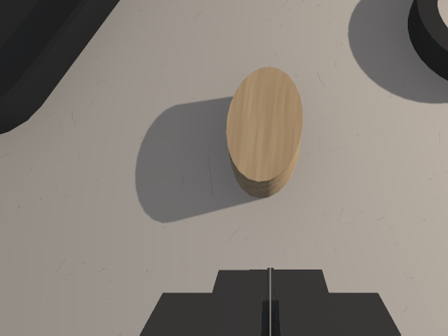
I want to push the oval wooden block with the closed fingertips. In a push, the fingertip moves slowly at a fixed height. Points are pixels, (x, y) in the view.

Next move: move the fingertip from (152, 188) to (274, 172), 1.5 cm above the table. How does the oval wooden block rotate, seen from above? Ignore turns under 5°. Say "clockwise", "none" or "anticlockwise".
anticlockwise
